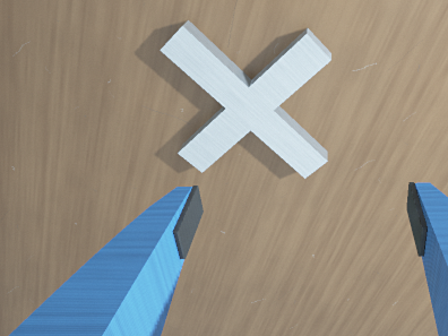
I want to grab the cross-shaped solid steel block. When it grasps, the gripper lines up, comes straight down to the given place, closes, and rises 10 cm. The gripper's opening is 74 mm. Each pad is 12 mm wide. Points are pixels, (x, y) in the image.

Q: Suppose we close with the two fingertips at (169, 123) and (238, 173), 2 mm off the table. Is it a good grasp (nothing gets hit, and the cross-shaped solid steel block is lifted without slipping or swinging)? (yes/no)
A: no
